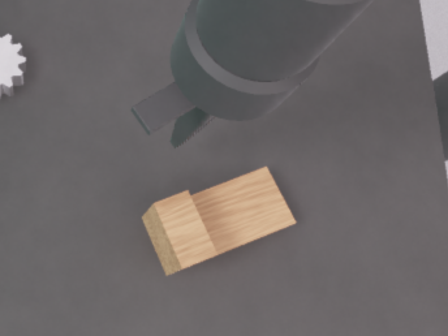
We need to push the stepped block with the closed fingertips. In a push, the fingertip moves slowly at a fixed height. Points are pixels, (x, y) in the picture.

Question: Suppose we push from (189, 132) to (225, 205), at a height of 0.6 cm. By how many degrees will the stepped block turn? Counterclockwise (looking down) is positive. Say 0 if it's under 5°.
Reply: -19

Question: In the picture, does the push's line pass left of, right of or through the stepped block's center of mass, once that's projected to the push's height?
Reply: Right of it

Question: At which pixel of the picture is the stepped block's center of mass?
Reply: (205, 224)

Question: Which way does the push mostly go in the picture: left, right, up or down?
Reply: down
